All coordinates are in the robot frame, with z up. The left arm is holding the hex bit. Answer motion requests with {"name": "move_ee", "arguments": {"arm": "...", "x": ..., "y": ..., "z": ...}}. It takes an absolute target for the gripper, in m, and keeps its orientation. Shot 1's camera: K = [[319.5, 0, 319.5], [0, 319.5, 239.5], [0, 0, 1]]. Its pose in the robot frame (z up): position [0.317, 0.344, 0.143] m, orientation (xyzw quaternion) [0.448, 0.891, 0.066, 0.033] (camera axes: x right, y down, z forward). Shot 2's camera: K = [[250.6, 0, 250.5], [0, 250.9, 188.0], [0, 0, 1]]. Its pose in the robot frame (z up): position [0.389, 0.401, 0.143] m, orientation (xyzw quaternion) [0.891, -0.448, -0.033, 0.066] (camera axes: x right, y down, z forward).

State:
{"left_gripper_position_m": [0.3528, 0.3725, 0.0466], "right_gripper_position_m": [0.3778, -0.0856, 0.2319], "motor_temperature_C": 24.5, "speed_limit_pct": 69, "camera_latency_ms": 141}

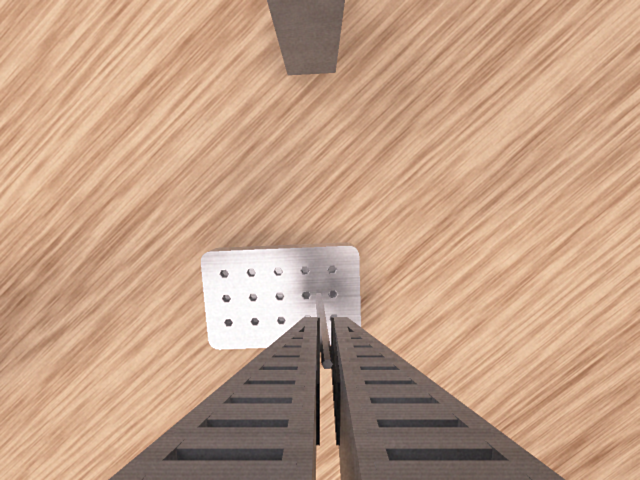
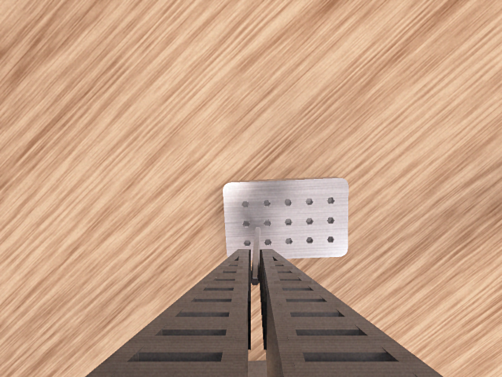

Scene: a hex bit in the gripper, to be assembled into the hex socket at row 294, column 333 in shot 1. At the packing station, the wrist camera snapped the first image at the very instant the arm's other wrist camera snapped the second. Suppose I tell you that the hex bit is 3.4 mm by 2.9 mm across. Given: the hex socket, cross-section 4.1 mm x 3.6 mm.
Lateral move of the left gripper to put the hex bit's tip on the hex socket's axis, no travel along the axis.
{"name": "move_ee", "arguments": {"arm": "left", "x": 0.3497, "y": 0.3789, "z": 0.0466}}
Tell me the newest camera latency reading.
141 ms
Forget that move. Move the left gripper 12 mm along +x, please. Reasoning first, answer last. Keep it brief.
Now at [0.3528, 0.3725, 0.0466]
Move by [0.0120, 0.0000, 0.0000]
x: 0.3528 + 0.0120 = 0.3648
y: 0.3725 + 0.0000 = 0.3725
z: 0.0466 + 0.0000 = 0.0466
=> {"name": "move_ee", "arguments": {"arm": "left", "x": 0.3648, "y": 0.3725, "z": 0.0466}}
